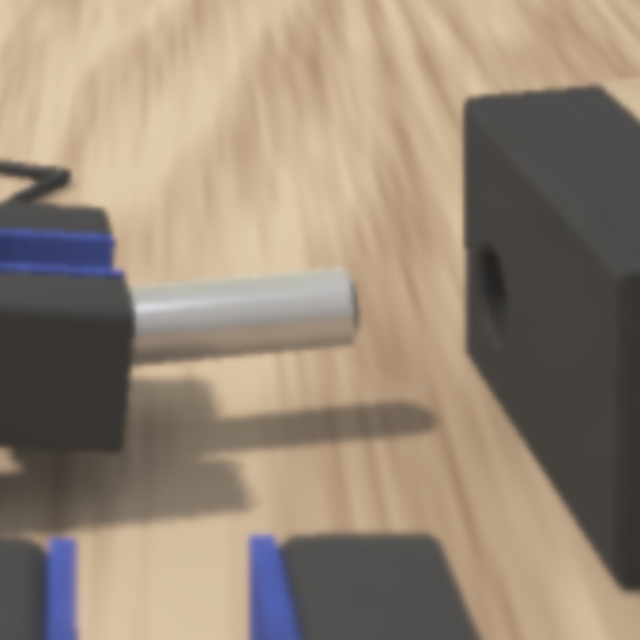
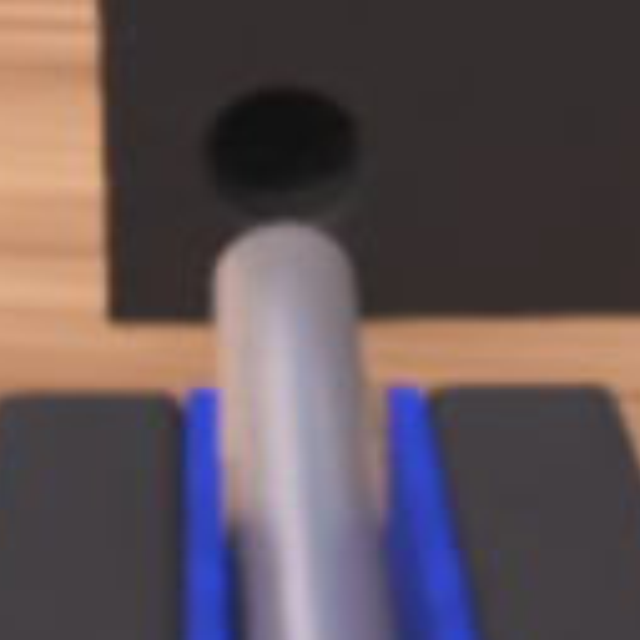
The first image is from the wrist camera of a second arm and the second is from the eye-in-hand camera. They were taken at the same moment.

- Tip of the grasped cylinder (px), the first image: (352, 306)
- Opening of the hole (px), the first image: (491, 294)
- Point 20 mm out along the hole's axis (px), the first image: (348, 307)
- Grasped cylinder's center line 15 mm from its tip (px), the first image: (244, 316)
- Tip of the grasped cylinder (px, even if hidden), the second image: (284, 280)
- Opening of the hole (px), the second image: (284, 162)
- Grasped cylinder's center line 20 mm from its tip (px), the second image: (294, 426)
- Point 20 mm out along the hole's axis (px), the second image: (294, 282)
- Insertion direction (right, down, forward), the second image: [-0.01, -0.36, 0.93]
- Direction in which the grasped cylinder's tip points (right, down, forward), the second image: [-0.01, -0.36, 0.93]
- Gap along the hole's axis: 19.3 mm
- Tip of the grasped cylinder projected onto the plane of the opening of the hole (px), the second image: (275, 164)
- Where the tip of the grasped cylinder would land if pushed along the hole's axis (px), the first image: (490, 293)
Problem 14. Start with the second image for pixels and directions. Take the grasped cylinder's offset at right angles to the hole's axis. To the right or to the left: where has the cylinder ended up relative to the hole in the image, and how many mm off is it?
To the left, 0.8 mm
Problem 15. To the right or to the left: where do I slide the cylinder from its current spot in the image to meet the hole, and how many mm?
To the right, 0.8 mm
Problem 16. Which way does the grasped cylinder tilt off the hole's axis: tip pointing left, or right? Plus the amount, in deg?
0 deg
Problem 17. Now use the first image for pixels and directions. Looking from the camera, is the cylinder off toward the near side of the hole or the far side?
Far side
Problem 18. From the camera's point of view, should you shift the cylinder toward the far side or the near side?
The near side
